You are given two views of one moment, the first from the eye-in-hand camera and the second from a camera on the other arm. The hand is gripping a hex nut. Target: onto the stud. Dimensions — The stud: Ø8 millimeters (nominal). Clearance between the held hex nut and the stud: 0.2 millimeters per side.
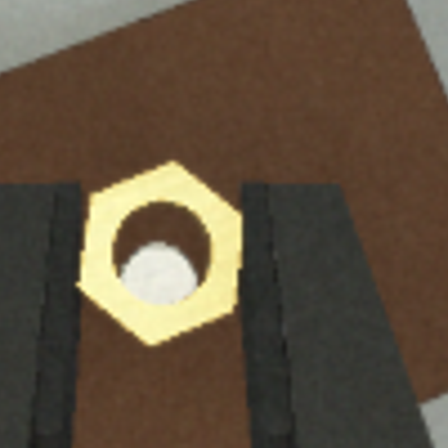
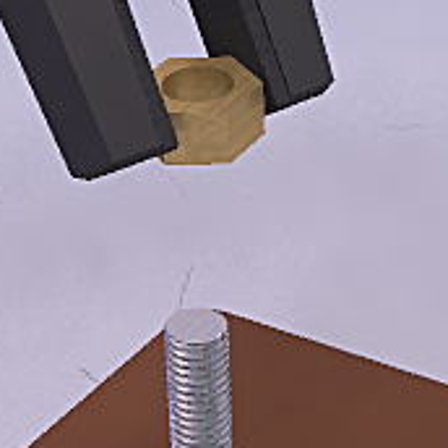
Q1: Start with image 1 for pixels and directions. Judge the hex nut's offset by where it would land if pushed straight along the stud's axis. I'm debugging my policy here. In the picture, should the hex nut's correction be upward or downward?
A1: Downward
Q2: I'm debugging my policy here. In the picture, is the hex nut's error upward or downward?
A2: Upward
